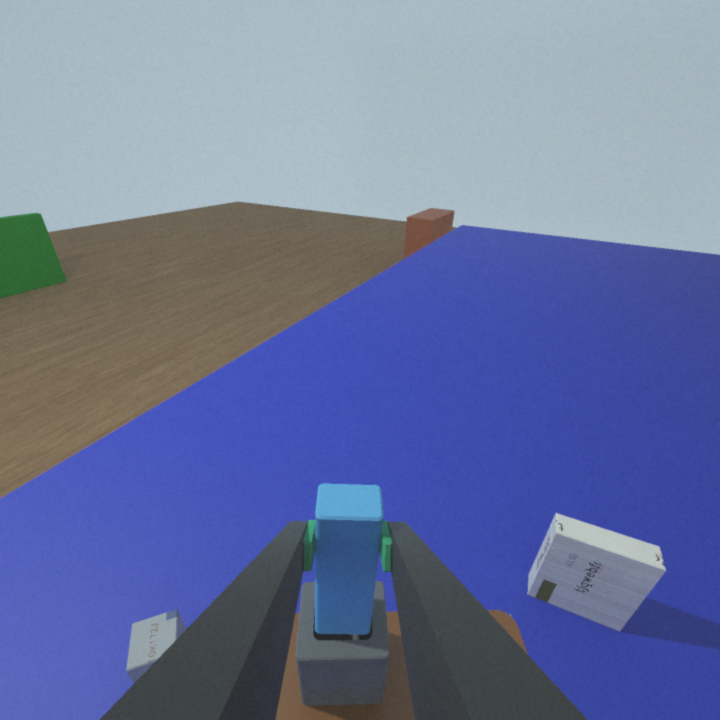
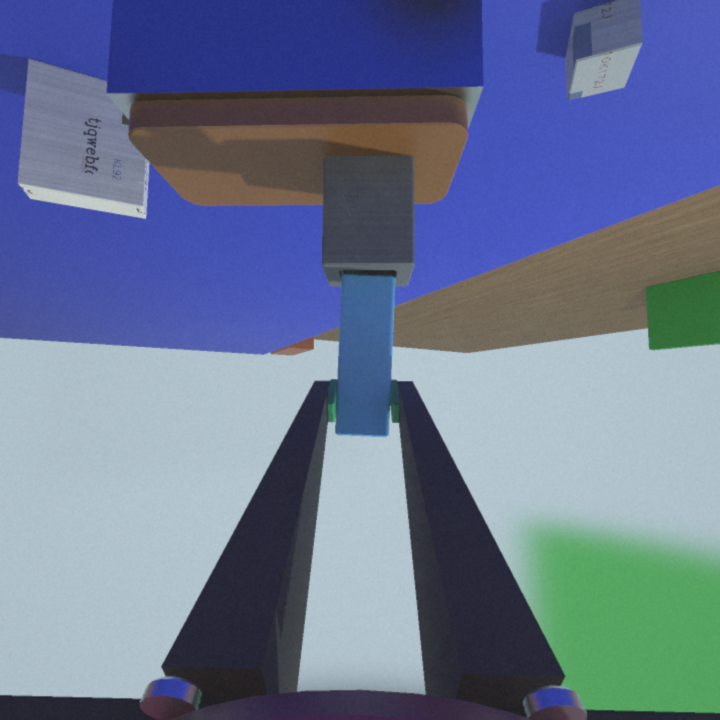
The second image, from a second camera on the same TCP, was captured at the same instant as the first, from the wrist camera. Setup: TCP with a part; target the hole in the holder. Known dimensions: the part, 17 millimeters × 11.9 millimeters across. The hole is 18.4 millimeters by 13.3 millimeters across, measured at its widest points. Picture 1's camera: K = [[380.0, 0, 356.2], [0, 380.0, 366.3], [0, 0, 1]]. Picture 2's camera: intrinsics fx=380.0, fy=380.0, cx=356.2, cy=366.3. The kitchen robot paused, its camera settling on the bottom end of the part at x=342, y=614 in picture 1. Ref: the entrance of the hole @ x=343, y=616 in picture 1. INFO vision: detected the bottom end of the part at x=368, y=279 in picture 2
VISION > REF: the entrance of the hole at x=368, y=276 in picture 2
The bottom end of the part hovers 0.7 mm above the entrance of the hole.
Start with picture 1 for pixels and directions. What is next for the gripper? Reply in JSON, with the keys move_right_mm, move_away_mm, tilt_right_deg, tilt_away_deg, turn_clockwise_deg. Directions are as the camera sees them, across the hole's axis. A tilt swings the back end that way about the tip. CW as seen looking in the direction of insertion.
{"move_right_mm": 0.1, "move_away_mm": -0.2, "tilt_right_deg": -2, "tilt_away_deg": -4, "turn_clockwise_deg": -1}
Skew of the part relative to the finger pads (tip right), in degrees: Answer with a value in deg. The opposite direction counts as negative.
-2
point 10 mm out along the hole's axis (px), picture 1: x=343, y=599
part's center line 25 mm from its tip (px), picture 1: x=345, y=564
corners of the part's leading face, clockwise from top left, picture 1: x=319, y=597, x=366, y=598, x=368, y=633, x=316, y=632
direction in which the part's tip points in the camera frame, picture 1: [-0.05, 0.89, 0.46]
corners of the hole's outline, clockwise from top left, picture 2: x=338, y=269, x=397, y=269, x=394, y=282, x=341, y=282
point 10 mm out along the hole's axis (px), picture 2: x=367, y=306
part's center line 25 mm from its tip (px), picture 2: x=365, y=355
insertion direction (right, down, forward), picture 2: [0.01, -1.00, 0.08]
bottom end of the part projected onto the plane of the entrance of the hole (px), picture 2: x=368, y=276
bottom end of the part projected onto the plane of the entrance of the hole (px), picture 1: x=342, y=616
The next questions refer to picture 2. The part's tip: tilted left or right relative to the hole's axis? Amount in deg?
2° right
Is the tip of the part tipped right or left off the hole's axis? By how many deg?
2° right
